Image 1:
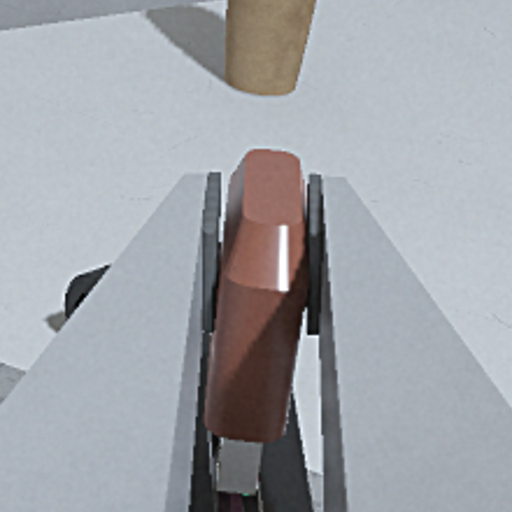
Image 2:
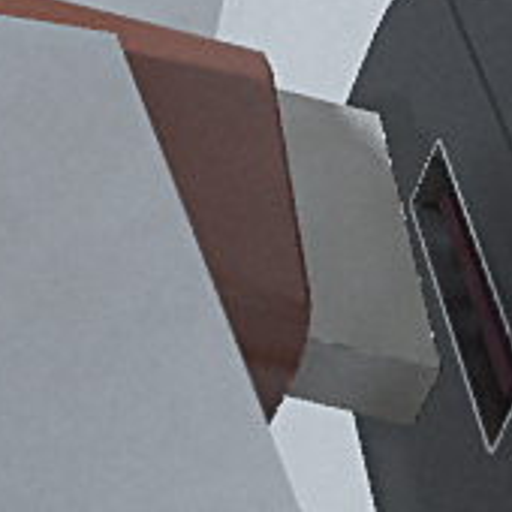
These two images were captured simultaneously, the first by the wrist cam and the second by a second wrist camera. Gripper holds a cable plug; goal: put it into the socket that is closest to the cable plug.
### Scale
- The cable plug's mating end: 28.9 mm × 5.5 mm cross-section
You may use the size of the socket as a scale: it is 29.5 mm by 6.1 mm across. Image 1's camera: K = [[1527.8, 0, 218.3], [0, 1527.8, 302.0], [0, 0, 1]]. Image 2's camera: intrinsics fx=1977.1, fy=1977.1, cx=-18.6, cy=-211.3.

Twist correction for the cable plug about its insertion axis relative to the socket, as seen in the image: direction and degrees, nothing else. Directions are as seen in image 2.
counterclockwise 5°

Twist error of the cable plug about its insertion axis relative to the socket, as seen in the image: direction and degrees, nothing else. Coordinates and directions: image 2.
clockwise 5°

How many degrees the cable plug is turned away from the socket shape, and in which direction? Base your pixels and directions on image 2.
5° clockwise

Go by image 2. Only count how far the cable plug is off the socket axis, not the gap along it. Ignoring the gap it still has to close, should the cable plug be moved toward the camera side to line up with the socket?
Yes
